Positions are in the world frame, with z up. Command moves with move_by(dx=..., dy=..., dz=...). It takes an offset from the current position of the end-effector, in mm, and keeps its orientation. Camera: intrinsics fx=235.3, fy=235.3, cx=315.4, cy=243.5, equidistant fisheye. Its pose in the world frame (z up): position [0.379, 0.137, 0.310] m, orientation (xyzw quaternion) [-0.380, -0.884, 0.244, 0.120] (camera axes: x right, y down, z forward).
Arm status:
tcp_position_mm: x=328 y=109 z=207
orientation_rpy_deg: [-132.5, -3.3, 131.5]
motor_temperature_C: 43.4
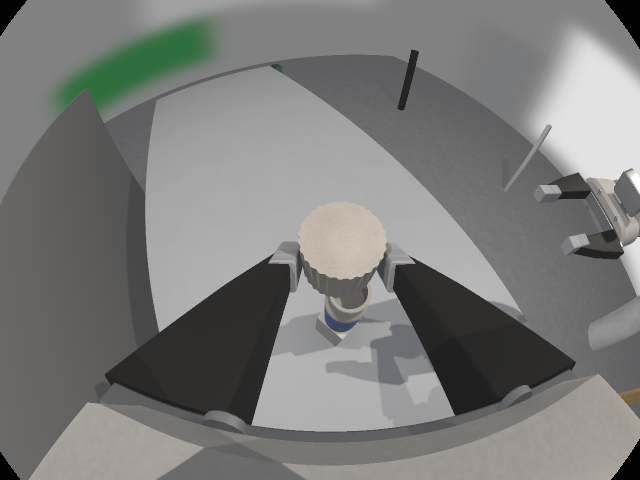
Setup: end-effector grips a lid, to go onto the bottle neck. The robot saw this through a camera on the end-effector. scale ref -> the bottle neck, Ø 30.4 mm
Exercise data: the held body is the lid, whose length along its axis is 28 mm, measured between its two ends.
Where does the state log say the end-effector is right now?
x=328 y=109 z=207
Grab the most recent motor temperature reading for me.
43.4 C
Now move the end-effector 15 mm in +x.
move_by(dx=15, dy=0, dz=0)
